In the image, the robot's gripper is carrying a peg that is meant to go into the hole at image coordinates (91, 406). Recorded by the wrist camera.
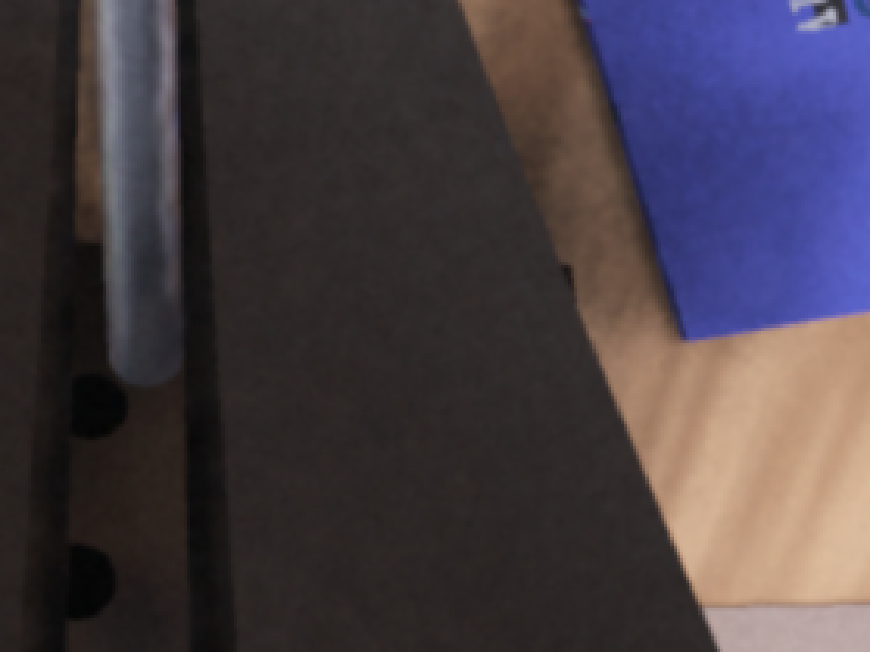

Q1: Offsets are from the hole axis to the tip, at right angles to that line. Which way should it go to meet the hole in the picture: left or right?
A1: Left
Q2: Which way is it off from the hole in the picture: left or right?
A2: Right
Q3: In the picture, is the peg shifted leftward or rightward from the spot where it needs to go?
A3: It's shifted rightward.
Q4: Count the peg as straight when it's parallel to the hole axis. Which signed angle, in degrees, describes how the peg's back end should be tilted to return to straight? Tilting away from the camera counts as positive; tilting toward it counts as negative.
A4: +1.7°
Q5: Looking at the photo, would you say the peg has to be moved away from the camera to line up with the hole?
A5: Yes
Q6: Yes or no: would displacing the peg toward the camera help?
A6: No
